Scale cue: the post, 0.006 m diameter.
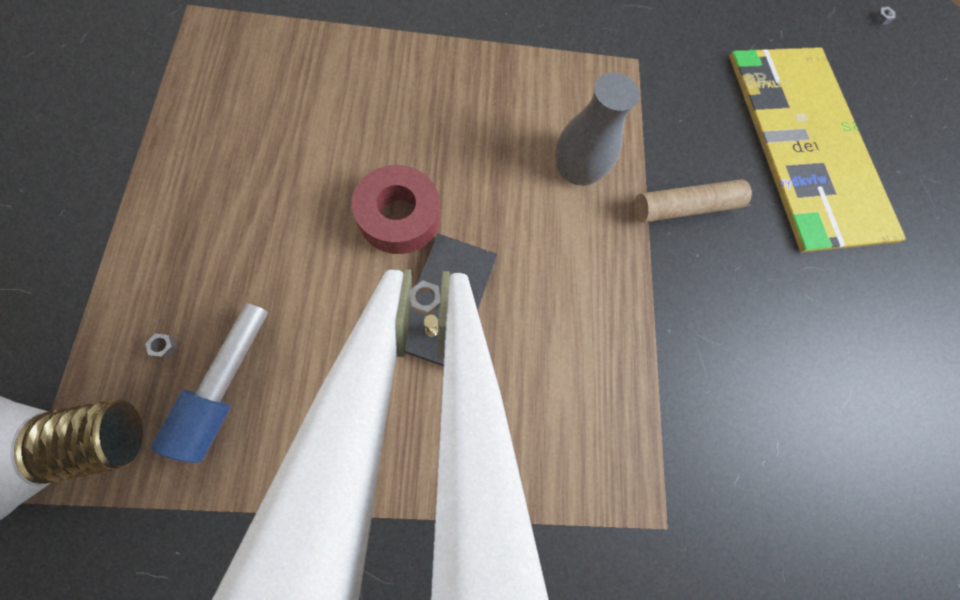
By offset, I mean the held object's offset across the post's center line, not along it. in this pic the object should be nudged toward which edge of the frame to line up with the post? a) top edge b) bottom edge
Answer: a
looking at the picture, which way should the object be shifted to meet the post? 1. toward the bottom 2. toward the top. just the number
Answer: 2
